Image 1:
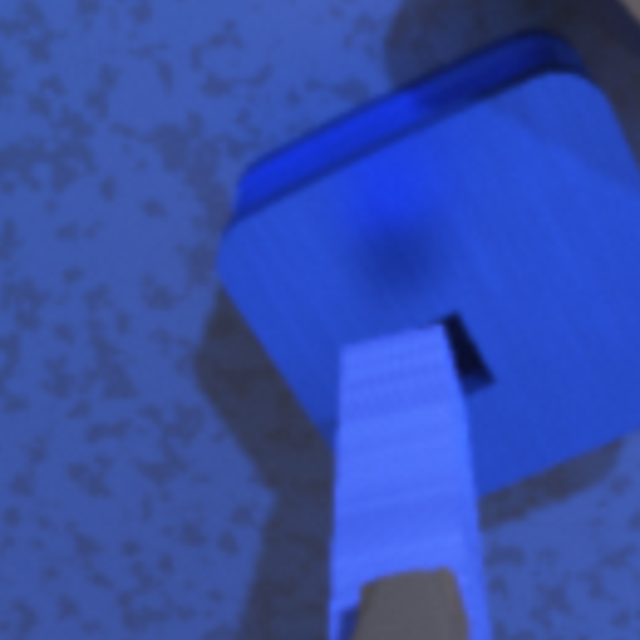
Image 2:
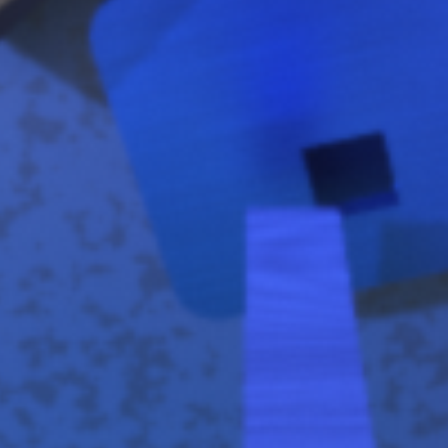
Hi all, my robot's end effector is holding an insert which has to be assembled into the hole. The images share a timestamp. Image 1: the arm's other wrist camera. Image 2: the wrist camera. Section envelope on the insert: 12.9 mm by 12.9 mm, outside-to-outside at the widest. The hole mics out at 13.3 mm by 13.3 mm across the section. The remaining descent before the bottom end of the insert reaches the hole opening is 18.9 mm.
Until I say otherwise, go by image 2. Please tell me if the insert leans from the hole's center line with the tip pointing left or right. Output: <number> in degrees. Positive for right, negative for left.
-0.3
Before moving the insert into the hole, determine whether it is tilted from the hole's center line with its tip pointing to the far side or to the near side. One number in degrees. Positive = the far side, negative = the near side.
-0.4
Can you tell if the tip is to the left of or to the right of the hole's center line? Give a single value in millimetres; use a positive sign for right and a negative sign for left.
-9.9
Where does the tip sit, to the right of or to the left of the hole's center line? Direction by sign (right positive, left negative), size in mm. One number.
-9.9
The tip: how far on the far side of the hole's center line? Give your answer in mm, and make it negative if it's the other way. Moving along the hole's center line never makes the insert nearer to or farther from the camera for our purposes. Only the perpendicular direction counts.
1.7
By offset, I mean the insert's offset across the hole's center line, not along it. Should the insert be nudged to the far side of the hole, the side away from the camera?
No
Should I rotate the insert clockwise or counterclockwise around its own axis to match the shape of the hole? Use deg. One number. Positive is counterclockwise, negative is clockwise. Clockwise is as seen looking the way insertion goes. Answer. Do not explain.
13.1
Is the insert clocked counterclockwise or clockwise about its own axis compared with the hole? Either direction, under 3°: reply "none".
clockwise
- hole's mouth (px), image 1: (436, 366)
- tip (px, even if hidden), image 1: (404, 376)
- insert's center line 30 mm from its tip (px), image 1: (409, 512)
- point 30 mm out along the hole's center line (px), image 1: (447, 480)
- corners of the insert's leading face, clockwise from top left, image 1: (347, 347), (439, 326), (460, 405), (371, 425)
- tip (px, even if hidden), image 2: (292, 247)
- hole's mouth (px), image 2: (350, 177)
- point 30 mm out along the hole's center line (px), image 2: (366, 265)
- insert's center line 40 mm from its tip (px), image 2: (303, 408)
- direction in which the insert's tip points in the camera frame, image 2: [-0.05, -0.61, 0.79]
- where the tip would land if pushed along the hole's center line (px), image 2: (289, 193)
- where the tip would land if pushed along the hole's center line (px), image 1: (401, 312)
